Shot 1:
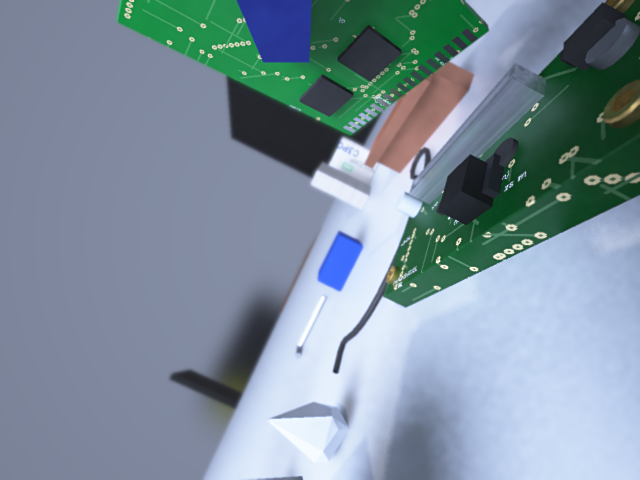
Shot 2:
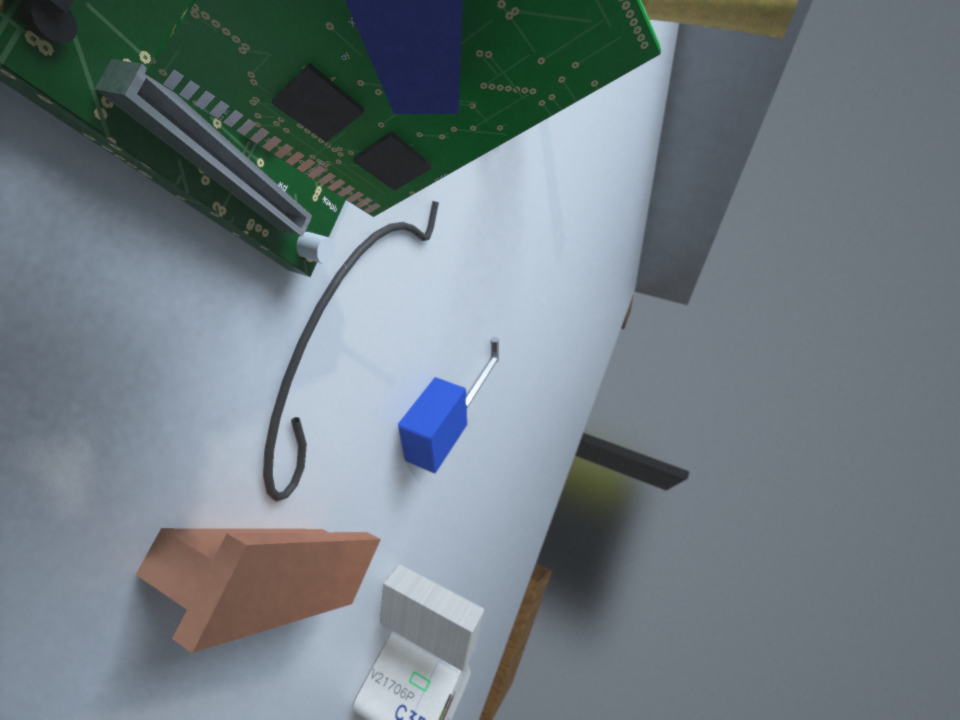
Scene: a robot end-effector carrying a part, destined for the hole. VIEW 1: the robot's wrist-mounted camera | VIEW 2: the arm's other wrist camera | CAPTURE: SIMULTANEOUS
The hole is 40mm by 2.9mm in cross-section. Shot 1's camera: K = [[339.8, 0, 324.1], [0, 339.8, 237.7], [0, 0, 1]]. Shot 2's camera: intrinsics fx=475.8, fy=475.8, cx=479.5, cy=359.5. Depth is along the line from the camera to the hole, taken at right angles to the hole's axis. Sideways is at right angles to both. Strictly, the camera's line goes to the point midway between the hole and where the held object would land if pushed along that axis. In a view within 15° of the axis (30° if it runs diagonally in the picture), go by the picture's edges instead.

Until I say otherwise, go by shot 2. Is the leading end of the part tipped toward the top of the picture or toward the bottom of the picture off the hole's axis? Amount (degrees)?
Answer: Down, 32°

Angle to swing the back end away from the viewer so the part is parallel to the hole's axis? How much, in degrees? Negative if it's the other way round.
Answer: 11

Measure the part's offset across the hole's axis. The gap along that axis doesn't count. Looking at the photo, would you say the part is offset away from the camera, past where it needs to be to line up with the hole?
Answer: No

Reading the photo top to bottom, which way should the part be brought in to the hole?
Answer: Toward the bottom
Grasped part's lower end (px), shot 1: [406, 90]
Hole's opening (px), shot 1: [450, 142]
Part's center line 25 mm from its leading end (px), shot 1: [317, 31]
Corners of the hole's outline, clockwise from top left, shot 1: [510, 71], [508, 80], [411, 188], [414, 181]
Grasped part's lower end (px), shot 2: [280, 155]
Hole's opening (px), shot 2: [239, 169]
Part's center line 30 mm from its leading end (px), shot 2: [411, 48]
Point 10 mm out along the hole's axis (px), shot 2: [280, 178]
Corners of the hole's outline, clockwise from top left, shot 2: [146, 77], [306, 217], [301, 229], [136, 94]
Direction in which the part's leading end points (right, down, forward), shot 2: [-0.79, 0.20, 0.57]
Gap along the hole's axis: 16.0 mm
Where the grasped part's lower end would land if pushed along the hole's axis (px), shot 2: [210, 140]
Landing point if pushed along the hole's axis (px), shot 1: [468, 122]
